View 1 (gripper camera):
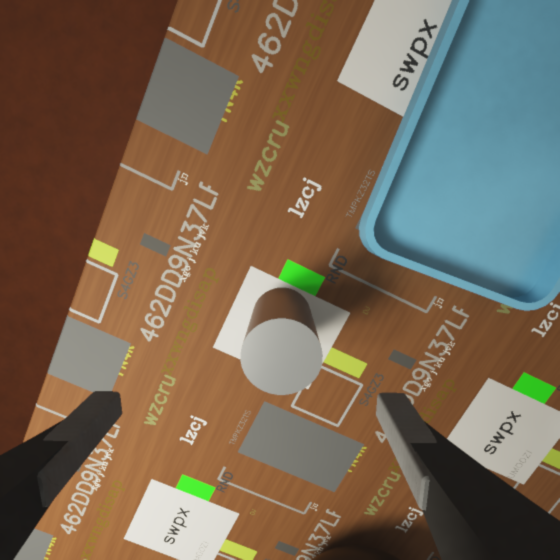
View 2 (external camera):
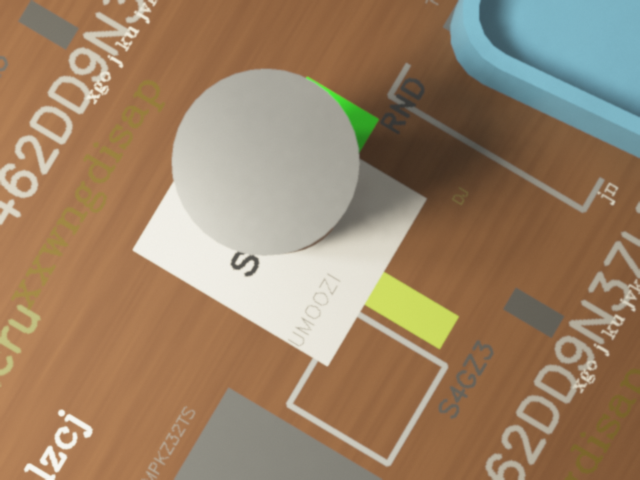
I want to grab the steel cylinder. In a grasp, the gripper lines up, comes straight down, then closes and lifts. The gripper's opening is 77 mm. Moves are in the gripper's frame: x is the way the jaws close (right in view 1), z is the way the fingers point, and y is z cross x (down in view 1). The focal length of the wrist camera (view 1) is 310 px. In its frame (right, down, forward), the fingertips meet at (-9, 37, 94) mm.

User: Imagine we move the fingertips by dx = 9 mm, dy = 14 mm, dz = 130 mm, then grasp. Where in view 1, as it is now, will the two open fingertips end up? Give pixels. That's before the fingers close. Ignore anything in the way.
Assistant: (227, 312) and (333, 312)

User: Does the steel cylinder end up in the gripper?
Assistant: No.

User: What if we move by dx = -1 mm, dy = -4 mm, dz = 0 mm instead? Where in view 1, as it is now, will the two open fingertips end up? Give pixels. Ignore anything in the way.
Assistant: (118, 391) and (374, 392)
